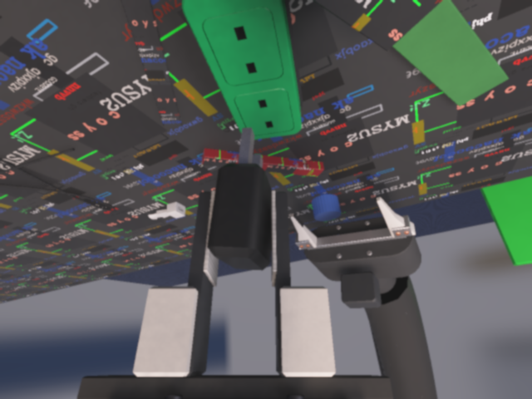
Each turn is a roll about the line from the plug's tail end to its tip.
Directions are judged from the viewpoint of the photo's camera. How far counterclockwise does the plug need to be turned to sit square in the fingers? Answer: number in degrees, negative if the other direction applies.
-9

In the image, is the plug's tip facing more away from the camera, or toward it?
Away

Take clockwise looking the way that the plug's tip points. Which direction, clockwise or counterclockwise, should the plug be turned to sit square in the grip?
Clockwise
